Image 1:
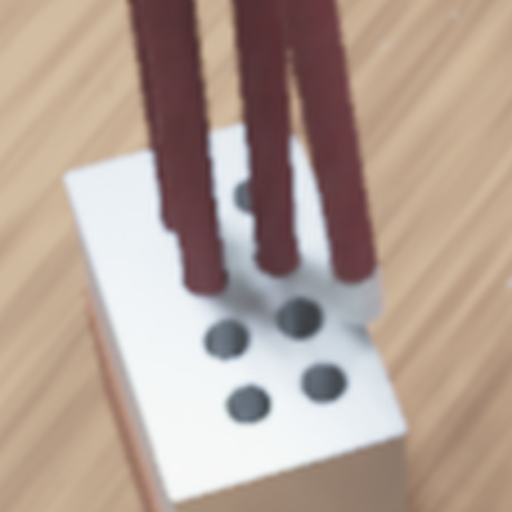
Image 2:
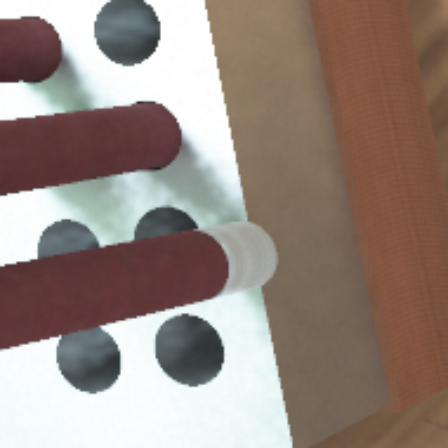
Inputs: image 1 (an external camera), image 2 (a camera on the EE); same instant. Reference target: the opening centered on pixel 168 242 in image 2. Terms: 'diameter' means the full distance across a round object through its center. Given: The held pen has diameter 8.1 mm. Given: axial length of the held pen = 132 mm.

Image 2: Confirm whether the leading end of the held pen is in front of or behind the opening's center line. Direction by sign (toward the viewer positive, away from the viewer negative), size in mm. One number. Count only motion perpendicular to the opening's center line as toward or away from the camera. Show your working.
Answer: Image 2: leading end at (247, 254), opening at (168, 242)
Image 1: leading end at (361, 308), opening at (300, 319)
Let g be the gap along the axis, d the offset away from image 2's camera, and s the offset downward in image 2
s ≈ 3.9 mm
In image 2 it looks -8.2 mm out along the axis: 0.4 g + 0.92 d - 0.02 s = -8.2
In image 1 it looks 1.1 mm out along the axis: 0.54 g - 0.32 d - 0.78 s = 1.1
Solving: g = 1.9 mm, d = -9.7 mm
So: 9.7

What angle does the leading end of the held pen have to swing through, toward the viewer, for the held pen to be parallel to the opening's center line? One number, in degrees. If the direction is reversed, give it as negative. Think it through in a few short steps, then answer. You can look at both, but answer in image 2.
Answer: Leading end at (247, 254)
30 mm back along its center line: (121, 281)
If it were straight, that would be at (143, 284)
The difference has a component of 20.0 px away from the viewer
At about 8.76 px/mm, that's 20.0 / 8.76 = 2.3 mm
Its tail end leans asin(2.3 / 30) = 4° that way, so its leading end points toward the viewer
So: -4

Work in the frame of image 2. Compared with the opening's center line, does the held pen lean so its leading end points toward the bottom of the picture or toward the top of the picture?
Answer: down
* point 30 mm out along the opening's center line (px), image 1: (293, 215)
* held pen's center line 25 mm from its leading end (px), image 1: (346, 222)
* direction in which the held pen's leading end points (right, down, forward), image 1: [0.12, 0.36, 0.93]
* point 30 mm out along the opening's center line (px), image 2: (59, 270)
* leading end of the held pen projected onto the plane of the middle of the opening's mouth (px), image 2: (253, 252)
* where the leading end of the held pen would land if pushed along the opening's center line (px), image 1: (361, 314)

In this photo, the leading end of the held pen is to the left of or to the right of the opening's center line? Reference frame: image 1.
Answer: right

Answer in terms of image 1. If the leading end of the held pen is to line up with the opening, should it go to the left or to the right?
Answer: left

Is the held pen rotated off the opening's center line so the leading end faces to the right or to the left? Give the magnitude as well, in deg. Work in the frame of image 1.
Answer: right, 5°
